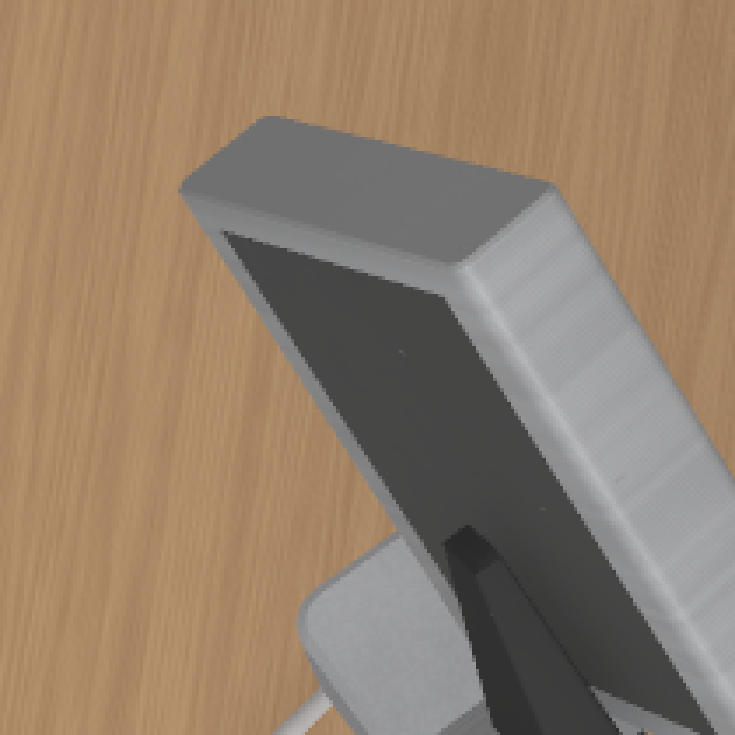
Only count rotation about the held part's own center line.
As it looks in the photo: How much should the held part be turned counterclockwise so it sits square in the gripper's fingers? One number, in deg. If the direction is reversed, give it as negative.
-11.5
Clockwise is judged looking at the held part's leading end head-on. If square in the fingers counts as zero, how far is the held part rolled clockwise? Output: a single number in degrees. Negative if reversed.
-11.5
